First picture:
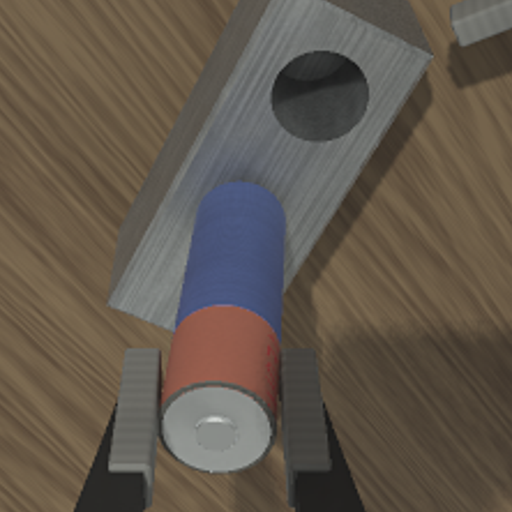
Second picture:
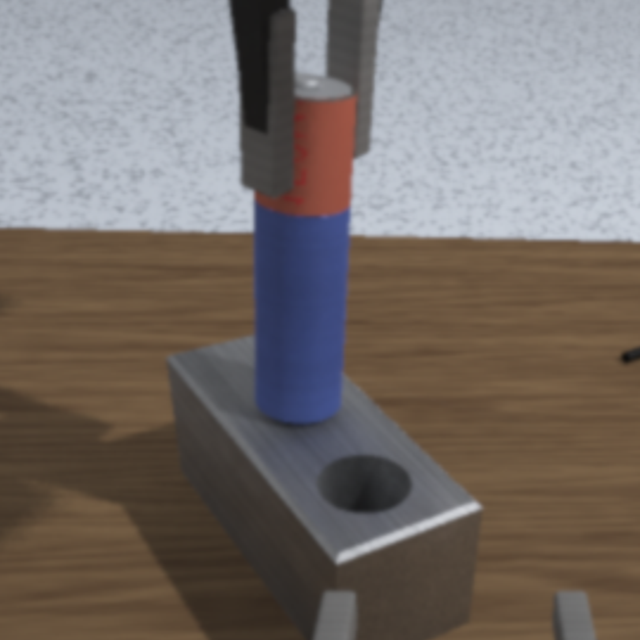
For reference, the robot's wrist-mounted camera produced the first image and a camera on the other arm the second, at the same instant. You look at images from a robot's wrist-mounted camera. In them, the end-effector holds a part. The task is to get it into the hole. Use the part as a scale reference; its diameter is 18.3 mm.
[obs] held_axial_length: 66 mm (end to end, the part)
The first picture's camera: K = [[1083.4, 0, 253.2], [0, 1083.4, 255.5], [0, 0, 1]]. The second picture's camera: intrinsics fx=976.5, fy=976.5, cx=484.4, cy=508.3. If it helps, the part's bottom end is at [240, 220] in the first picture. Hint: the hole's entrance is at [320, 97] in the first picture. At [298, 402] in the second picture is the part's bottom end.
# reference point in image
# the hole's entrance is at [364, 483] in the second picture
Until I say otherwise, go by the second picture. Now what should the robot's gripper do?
Swing the part's tail end 3° to the left and 3° toward the viewer, pivoting on its tip. Shift the part 13.3 mm to the right and 27.4 mm toward the viewer. Then push it straight in.

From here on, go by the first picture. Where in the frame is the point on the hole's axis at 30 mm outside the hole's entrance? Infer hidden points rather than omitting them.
[333, 168]

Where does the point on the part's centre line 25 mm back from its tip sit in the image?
[233, 287]

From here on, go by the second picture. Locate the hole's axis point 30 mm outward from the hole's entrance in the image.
[366, 350]

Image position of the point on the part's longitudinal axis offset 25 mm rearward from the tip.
[300, 294]

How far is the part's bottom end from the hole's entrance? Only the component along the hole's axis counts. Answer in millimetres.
0.7 mm

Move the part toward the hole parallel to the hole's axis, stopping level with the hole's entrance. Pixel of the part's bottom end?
[298, 404]

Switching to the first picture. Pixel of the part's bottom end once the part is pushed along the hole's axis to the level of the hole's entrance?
[240, 219]

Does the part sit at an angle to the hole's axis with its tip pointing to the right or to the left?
right

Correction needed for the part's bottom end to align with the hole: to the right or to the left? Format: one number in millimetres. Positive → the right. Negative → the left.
+17.8
